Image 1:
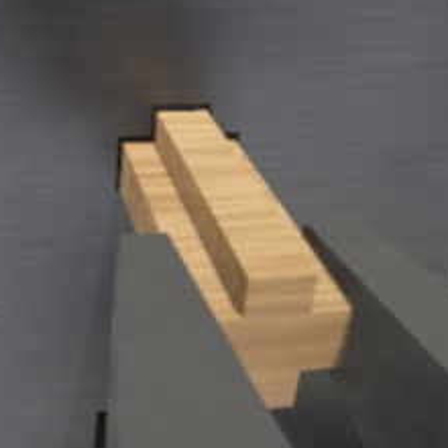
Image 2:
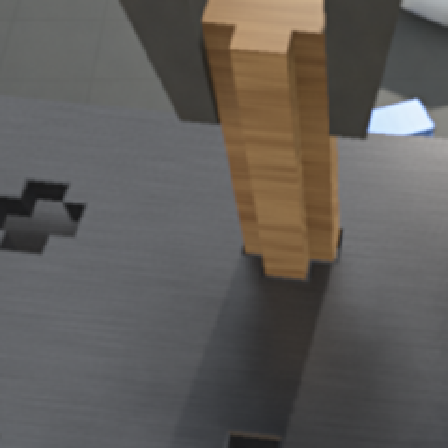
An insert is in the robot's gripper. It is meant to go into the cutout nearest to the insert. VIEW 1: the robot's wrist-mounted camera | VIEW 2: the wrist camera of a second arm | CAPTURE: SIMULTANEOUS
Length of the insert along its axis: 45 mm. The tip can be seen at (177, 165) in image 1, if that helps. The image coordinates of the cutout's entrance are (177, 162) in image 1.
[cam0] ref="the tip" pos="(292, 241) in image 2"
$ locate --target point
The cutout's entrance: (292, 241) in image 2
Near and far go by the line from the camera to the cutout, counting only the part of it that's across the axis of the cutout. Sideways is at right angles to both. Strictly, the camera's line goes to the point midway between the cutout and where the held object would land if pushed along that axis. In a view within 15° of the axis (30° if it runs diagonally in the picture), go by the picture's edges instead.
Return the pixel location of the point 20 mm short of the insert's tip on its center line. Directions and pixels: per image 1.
(212, 230)
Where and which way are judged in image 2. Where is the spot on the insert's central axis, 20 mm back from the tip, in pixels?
(284, 157)
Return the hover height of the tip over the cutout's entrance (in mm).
0
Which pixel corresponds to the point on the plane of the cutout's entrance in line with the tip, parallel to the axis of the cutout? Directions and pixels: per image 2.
(292, 242)
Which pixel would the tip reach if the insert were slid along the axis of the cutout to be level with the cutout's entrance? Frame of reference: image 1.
(177, 164)
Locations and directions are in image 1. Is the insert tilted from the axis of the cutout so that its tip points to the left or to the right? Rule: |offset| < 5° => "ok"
ok
